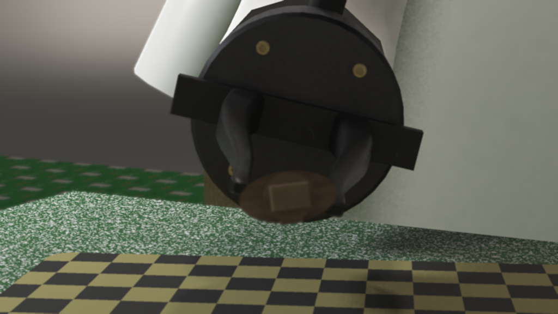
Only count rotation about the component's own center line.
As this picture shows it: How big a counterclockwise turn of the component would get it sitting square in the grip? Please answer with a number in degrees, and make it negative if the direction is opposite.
-20
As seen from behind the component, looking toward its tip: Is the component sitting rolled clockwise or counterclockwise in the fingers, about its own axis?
Clockwise
